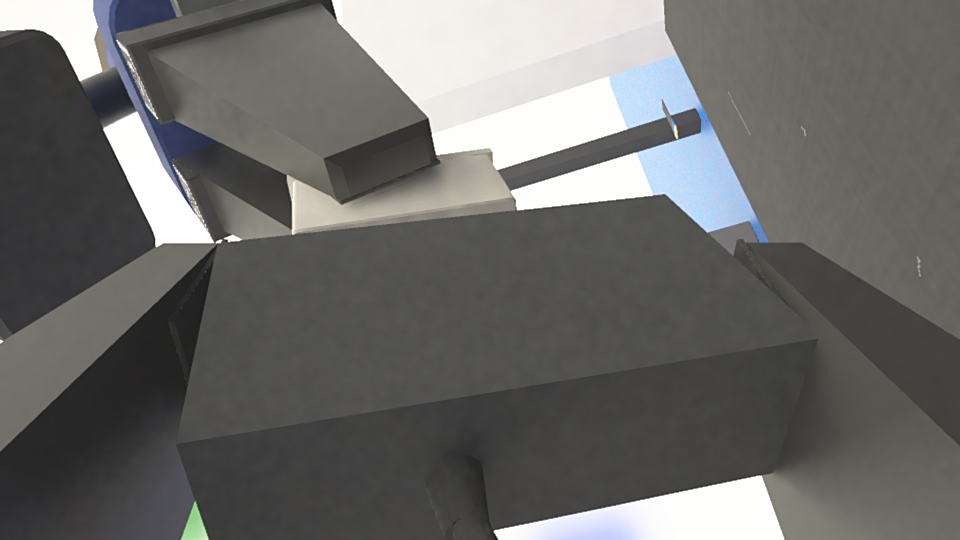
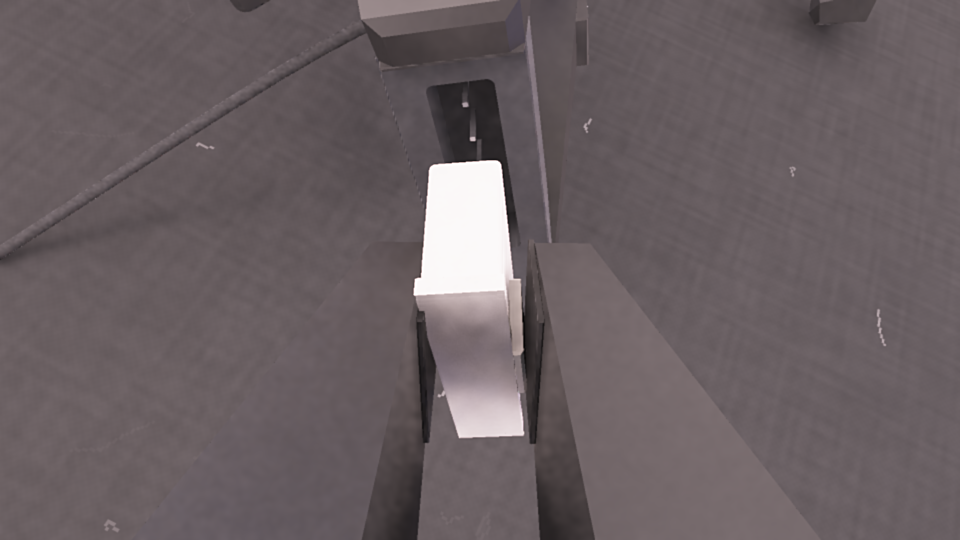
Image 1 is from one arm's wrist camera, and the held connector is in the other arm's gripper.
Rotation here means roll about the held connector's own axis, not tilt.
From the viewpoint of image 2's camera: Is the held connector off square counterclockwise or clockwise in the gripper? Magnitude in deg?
Counterclockwise, 6 deg

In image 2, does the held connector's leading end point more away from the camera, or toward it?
Away
